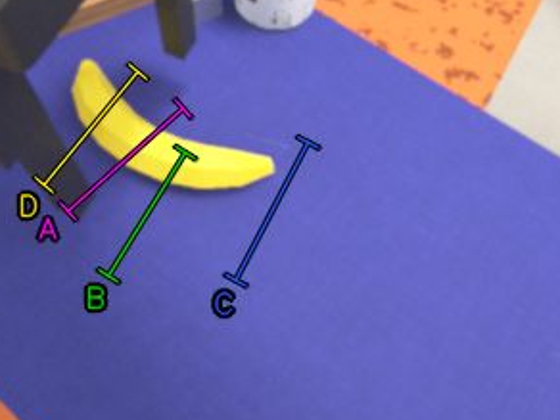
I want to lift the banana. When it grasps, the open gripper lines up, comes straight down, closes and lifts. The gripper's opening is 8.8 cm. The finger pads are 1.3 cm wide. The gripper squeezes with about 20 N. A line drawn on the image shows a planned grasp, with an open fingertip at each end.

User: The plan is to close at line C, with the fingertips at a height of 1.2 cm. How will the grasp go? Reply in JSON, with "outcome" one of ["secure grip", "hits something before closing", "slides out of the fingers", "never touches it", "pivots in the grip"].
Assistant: {"outcome": "never touches it"}
